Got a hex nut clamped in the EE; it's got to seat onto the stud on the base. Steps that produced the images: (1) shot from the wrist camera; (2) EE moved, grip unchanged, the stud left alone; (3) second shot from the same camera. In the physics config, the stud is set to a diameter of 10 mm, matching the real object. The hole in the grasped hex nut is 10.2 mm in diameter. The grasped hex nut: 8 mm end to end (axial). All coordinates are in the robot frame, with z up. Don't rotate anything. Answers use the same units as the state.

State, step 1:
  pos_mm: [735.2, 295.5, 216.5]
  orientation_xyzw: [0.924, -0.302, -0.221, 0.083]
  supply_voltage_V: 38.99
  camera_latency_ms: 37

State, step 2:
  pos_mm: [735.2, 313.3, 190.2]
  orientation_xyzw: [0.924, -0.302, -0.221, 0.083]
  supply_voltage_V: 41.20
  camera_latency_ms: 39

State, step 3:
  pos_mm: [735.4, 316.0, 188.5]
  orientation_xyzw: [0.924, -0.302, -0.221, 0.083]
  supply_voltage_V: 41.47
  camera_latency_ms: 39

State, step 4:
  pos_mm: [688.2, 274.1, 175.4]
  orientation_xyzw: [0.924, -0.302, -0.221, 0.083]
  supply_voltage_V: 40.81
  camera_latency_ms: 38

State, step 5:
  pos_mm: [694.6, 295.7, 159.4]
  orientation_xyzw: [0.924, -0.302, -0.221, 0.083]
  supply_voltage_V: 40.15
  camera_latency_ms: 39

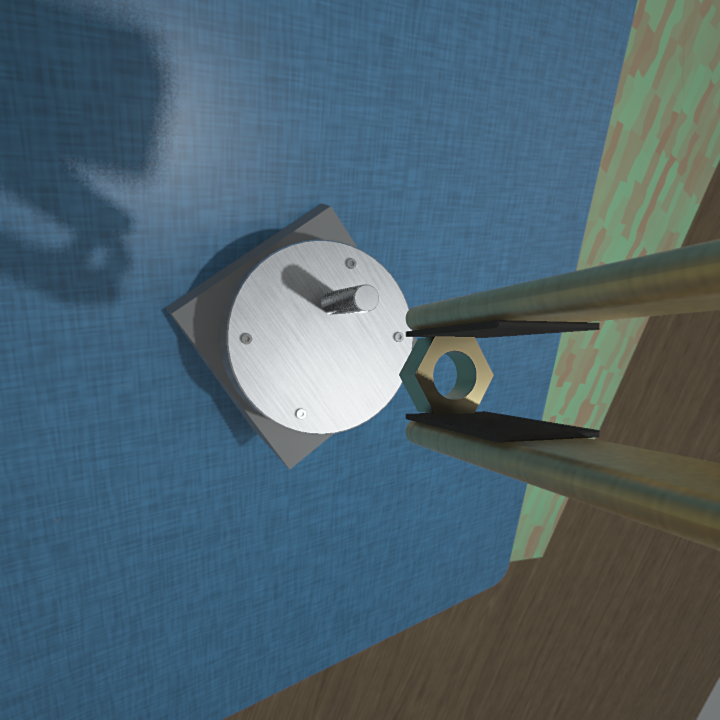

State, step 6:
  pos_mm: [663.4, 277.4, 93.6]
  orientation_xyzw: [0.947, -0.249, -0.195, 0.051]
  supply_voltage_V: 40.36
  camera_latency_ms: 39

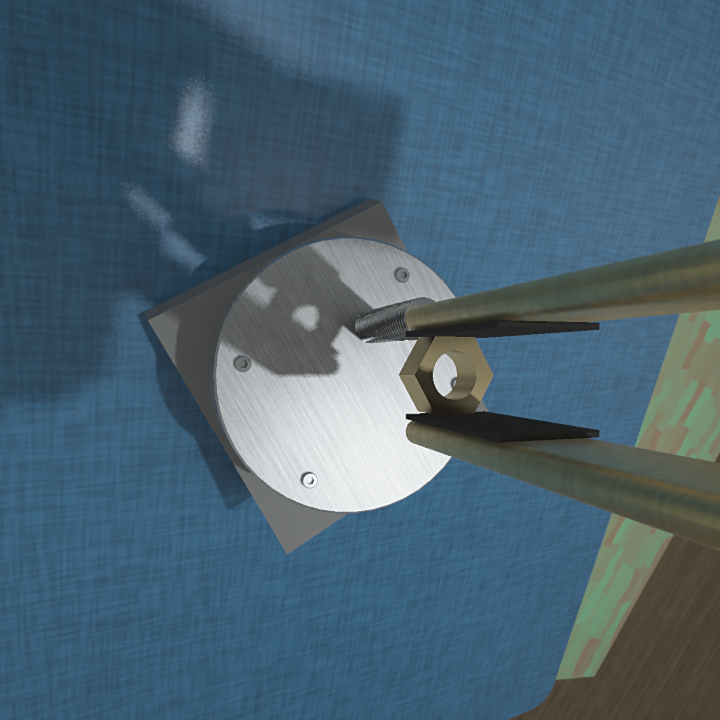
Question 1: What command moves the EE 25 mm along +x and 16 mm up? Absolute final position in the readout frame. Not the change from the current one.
[688.4, 277.4, 109.6]
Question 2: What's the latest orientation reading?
[0.947, -0.249, -0.195, 0.051]
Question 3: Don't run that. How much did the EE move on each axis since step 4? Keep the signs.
[-24.8, 3.3, -81.8]
